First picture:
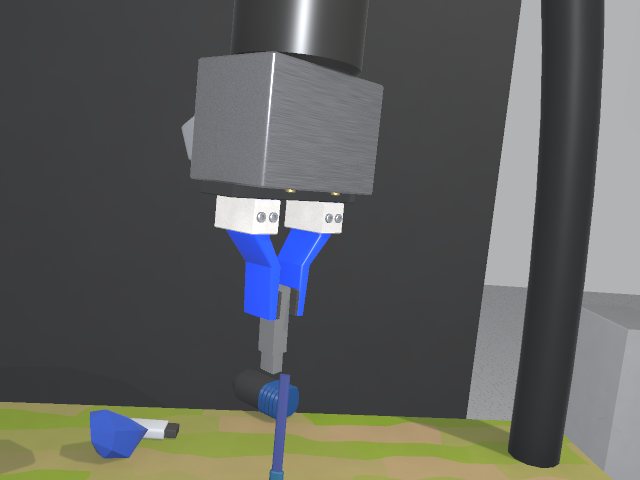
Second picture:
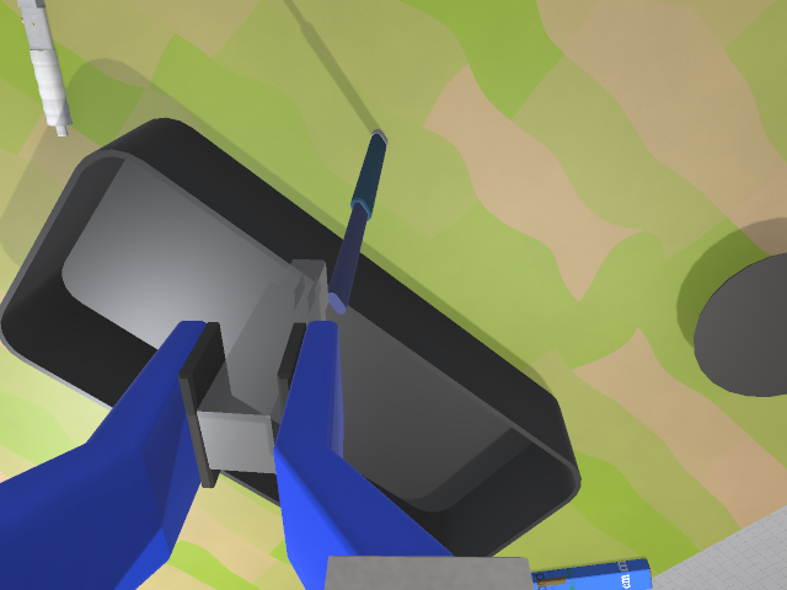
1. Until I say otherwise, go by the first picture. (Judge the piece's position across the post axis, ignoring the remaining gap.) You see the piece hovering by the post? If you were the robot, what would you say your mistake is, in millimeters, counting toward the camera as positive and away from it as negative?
-1 mm
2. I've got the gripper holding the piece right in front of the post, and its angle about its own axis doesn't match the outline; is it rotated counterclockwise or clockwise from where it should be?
It's rotated 32° clockwise from where it should be.
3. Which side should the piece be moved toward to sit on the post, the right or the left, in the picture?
right
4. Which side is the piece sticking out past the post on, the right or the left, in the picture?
left
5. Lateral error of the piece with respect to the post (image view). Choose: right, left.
Left
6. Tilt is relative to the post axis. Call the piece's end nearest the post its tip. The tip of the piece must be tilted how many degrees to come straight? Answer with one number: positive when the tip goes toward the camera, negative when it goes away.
+3°
